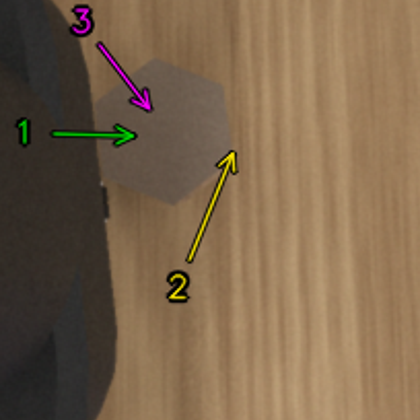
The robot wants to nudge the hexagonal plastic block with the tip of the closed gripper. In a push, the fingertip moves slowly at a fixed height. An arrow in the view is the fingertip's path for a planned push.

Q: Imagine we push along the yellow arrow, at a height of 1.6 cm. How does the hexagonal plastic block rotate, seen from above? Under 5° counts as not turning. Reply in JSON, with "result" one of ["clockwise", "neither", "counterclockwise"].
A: {"result": "counterclockwise"}
